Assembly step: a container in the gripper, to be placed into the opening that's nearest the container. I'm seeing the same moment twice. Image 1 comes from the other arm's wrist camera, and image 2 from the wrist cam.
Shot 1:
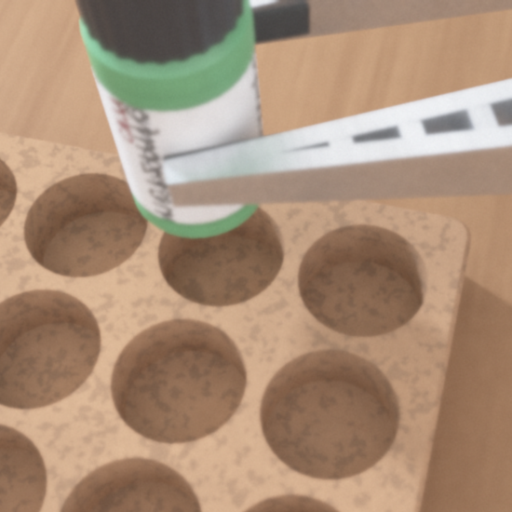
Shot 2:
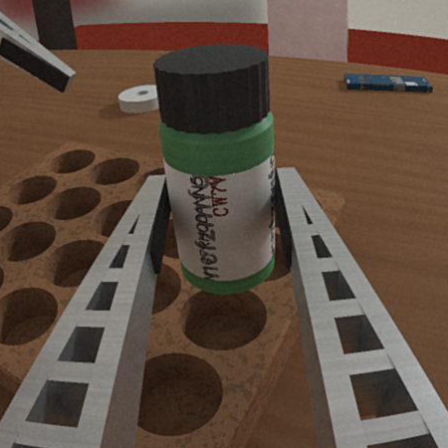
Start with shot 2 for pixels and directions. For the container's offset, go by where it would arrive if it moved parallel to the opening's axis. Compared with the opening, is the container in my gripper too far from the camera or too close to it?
It's too far from the camera.
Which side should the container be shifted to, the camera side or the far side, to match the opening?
The camera side, 1 mm.
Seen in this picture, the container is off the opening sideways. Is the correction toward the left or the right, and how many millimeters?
Toward the left, 3 mm
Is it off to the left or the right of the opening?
right
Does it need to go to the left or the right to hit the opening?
left
